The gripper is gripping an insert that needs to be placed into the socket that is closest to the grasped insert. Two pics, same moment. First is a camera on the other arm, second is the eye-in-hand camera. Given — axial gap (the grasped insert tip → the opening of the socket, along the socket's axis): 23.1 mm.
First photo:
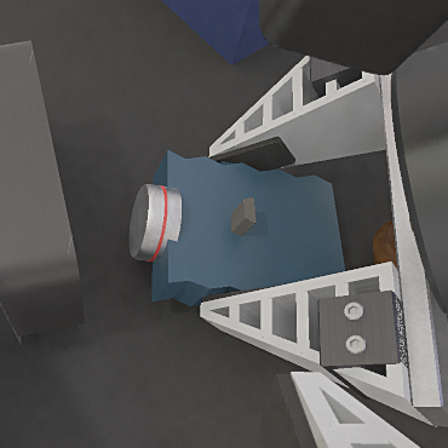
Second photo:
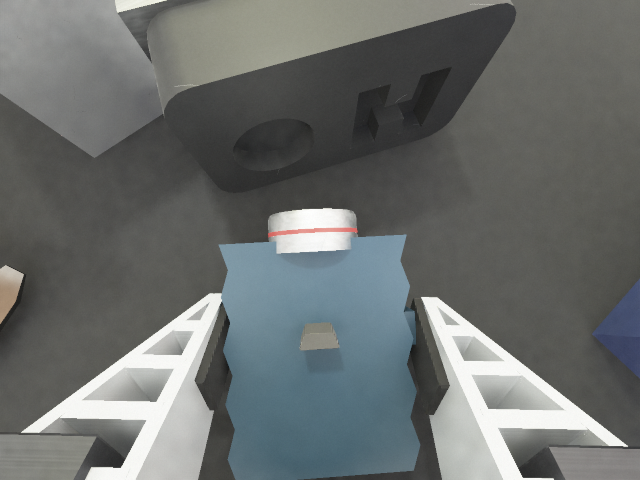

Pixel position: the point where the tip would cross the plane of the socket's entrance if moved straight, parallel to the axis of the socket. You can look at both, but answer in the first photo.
(67, 234)
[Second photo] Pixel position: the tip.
(311, 214)
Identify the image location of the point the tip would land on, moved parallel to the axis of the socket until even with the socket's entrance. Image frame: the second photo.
(288, 145)
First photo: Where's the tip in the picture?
(138, 221)
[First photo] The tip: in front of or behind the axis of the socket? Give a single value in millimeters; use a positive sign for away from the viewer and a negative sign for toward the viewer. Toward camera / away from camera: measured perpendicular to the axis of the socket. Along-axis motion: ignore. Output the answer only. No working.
2.5
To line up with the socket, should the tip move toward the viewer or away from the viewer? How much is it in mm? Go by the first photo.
toward, 2.5 mm
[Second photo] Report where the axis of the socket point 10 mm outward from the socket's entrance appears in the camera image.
(284, 177)
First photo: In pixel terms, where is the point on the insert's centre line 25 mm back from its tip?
(211, 232)
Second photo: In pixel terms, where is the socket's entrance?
(275, 147)
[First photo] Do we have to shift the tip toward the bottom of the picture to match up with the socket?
yes
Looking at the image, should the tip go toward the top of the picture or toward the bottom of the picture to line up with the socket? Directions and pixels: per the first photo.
down
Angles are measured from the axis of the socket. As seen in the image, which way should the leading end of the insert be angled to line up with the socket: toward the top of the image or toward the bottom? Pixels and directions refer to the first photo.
bottom
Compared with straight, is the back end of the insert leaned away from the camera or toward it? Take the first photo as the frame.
Away from the camera
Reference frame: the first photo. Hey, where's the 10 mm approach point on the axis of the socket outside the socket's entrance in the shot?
(101, 238)
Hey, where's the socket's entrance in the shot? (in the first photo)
(69, 244)
